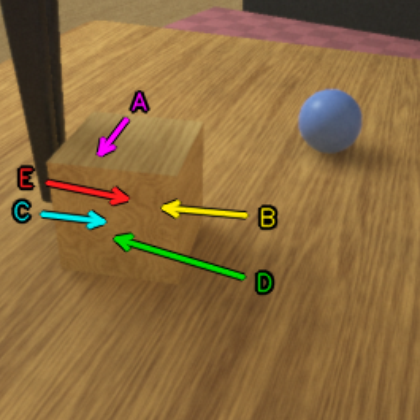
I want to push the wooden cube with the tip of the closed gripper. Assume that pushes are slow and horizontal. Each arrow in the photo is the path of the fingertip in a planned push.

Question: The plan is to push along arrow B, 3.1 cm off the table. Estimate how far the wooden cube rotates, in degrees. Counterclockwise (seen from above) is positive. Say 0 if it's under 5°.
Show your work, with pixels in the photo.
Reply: The push goes from (245, 215) to (164, 207).
In the photo, it goes mostly left.
The center of mass is at (133, 194). Projected to the push's height, it's at (133, 186).
The push's line passes below the center of mass.
Pushing left, below the center of mass, turns it clockwise.
Answer: -8
